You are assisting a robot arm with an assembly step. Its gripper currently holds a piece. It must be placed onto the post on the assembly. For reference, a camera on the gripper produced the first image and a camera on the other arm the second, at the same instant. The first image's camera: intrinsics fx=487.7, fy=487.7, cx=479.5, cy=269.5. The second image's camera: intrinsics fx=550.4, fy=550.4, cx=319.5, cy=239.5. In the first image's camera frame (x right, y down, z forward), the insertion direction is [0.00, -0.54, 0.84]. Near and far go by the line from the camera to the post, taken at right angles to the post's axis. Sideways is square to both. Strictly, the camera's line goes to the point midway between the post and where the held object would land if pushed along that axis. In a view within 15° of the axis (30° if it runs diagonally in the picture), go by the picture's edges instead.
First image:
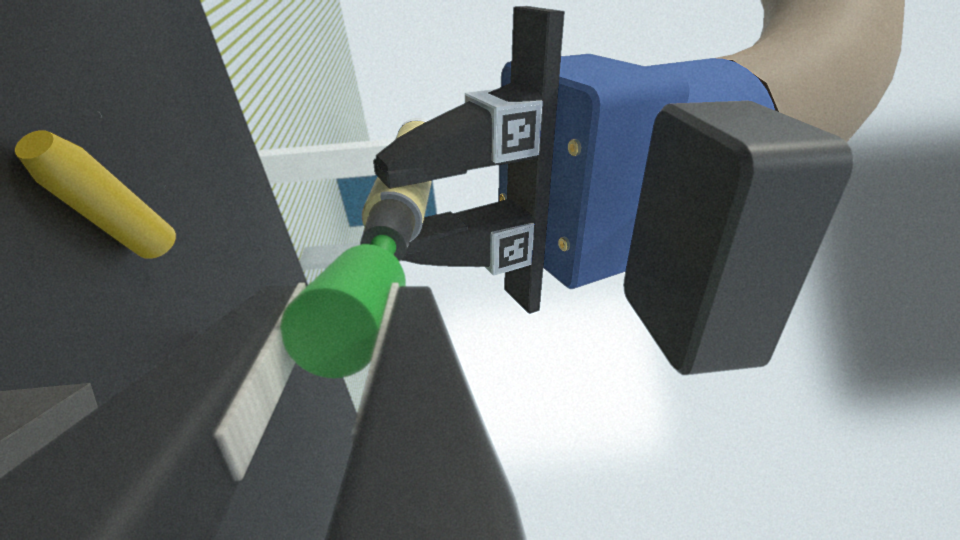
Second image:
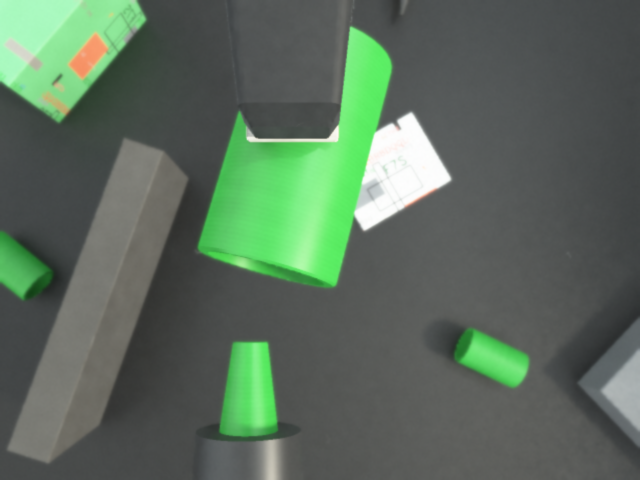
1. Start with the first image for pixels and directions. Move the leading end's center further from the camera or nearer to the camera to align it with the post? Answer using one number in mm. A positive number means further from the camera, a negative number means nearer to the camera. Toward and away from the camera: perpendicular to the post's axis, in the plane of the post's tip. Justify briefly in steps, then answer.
The first image: leading end at [368, 280], post at [376, 266]
The second image: leading end at [266, 269], post at [250, 342]
Let g be the gap along the axis, d the offset away from the first image's camera, and s the offset to the right in the first image
s ≈ -0.7 mm
In the first image it looks 3.6 mm out along the axis: 0.56 g + 0.83 d = 3.6
In the second image it looks 9.0 mm out along the axis: 1.0 g + 0.02 d - 0.03 s = 9.0
Solving: g = 9.0 mm, d = -1.7 mm
Answer: 1.7

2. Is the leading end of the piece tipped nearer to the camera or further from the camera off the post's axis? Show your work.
Leading end at [368, 280]
20 mm back along its center line: [344, 313]
If it were straight, that would be at [350, 335]
The difference has a component of 17.4 px nearer to the camera
At about 3.81 px/mm, that's 17.4 / 3.81 = 4.6 mm
Its tail end leans asin(4.6 / 20) = 13° that way, so its leading end points further from the camera
Answer: further

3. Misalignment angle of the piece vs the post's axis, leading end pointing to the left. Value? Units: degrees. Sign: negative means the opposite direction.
-7
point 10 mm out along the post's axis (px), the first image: [368, 289]
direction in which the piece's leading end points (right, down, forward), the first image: [0.02, -0.31, 0.95]
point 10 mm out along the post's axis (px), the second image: [251, 261]
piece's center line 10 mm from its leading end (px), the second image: [287, 194]
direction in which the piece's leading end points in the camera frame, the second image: [-0.25, 0.95, -0.16]
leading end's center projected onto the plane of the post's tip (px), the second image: [265, 342]
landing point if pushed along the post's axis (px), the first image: [375, 260]
